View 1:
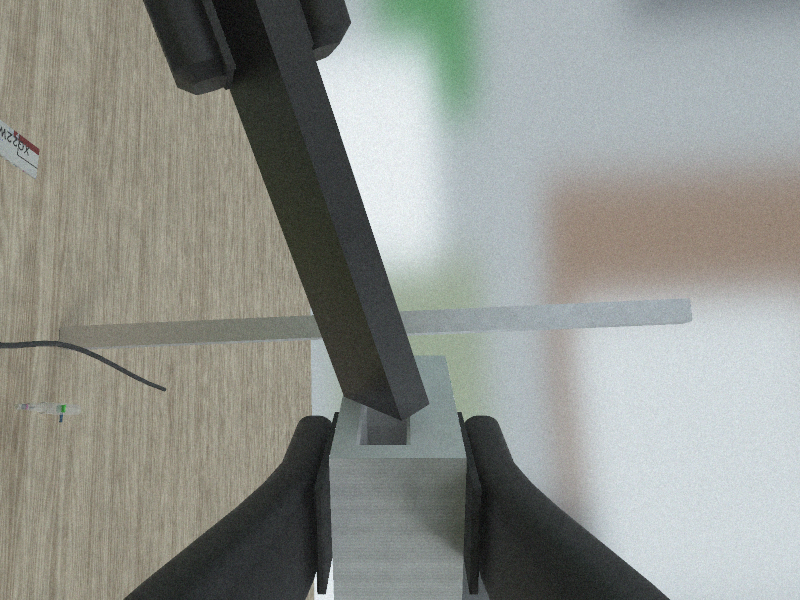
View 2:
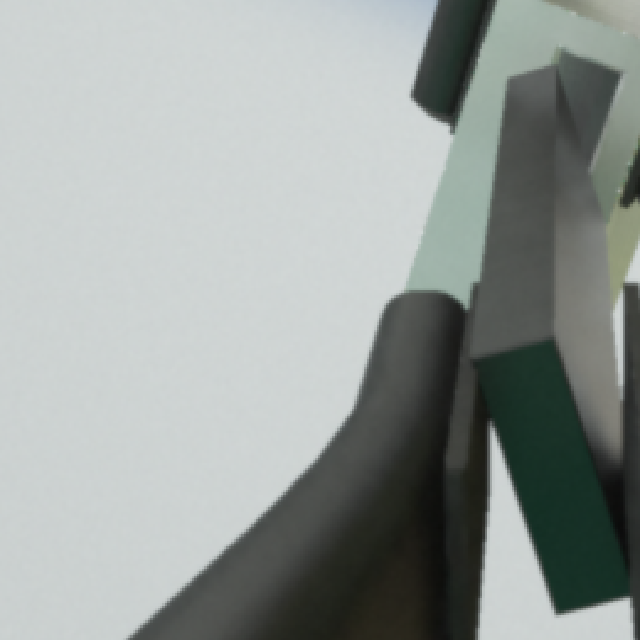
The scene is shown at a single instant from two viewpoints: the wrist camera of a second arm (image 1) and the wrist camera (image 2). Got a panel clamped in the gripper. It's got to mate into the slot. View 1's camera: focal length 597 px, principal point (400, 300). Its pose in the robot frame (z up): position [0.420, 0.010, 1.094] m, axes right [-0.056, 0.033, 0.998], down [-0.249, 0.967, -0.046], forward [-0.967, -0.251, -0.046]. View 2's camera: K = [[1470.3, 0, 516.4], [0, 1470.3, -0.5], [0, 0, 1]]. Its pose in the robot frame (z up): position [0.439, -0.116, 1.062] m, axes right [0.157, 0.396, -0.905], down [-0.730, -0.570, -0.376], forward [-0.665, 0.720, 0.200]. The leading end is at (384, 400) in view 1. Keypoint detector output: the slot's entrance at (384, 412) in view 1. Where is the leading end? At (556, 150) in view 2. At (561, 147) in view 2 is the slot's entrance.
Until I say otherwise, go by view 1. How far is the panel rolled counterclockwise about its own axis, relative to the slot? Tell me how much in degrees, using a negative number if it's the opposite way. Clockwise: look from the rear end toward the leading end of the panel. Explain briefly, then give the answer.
Across its leading end, its midline runs from (371, 408) to (397, 393)
Matched to the slot, that would run from (368, 405) to (400, 396)
So it's rolled about 35° counterclockwise
Final answer: 35
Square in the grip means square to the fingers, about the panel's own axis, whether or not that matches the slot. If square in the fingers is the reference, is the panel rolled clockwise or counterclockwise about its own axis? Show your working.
Across its leading end, its midline runs from (371, 408) to (397, 393)
Square in the fingers, that would run from (369, 407) to (399, 394)
So it's rolled about 16° counterclockwise
Final answer: Counterclockwise
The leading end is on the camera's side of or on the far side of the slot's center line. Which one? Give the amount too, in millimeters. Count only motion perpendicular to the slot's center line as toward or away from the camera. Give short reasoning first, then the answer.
View 1: leading end at (384, 400), slot at (384, 412)
View 2: leading end at (556, 150), slot at (561, 147)
Let g be the gap along the axis, d the offset away from view 1's camera, and s the offset to the right in view 1
s ≈ -0.1 mm
In view 1 it looks 2.1 mm out along the axis: 0.9 g + 0.44 d = 2.1
In view 2 it looks 0.6 mm out along the axis: 0.35 g + 0.76 d + 0.54 s = 0.6
Solving: g = 2.5 mm, d = -0.3 mm
Final answer: Camera's side, 0.3 mm
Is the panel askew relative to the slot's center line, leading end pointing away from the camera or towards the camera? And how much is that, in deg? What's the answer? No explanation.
0°
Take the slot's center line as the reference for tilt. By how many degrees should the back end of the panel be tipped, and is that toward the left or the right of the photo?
18°, toward the right.
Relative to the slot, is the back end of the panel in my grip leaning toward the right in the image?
No
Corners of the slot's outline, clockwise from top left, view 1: (366, 387), (406, 387), (407, 443), (359, 443)
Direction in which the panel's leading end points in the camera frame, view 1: [0.30, 0.92, 0.26]
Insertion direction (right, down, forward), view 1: [0.00, 0.96, 0.27]
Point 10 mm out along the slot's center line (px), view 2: (535, 165)
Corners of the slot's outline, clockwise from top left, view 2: (560, 50), (621, 74), (562, 244), (503, 218)
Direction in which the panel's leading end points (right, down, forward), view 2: [0.03, -0.20, 0.98]
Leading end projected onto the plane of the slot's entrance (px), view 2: (562, 146)
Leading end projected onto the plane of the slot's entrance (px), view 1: (384, 413)
